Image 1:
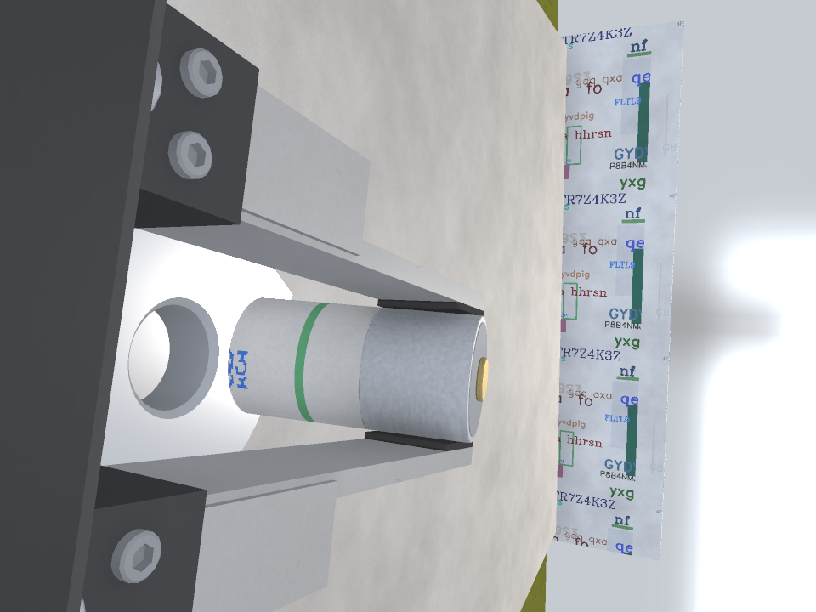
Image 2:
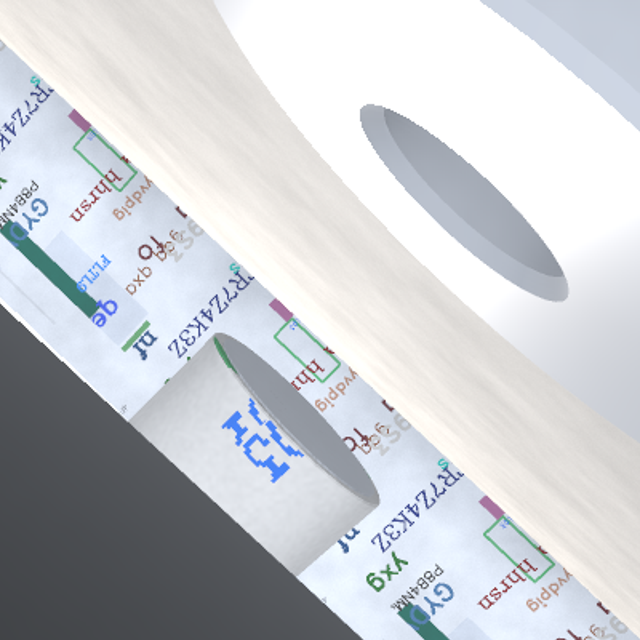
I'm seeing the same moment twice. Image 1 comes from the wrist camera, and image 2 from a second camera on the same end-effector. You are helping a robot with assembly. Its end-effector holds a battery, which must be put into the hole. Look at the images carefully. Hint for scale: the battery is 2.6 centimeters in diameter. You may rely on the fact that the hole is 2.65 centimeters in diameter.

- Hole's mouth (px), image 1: [177, 357]
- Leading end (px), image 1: [257, 355]
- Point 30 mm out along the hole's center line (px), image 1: [276, 367]
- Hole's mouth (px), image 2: [460, 205]
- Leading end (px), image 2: [300, 415]
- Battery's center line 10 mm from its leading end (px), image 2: [234, 477]
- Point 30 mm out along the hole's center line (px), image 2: [264, 410]
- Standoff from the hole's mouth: 27.8 mm
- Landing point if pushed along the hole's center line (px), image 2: [490, 219]
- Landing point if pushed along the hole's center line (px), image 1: [164, 346]

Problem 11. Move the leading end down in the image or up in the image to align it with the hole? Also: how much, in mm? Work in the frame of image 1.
2.5 mm down

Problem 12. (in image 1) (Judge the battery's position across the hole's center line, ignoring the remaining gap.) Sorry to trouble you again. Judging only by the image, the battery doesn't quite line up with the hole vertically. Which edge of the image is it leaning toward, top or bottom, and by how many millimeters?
Top, 2.5 mm

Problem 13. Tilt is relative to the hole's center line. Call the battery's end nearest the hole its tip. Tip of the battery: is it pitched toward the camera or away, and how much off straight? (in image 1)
Toward, 10°

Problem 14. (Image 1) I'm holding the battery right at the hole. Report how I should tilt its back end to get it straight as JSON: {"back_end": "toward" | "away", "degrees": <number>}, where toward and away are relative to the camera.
{"back_end": "toward", "degrees": 10}

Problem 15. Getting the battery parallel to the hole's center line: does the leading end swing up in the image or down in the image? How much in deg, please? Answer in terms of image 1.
1° down

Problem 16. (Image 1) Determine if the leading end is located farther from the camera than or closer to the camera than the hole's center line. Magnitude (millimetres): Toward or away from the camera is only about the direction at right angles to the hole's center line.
4.9 mm closer

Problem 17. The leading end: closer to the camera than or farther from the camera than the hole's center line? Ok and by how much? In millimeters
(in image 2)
4.3 mm closer

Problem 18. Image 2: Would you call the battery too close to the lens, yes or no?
Yes
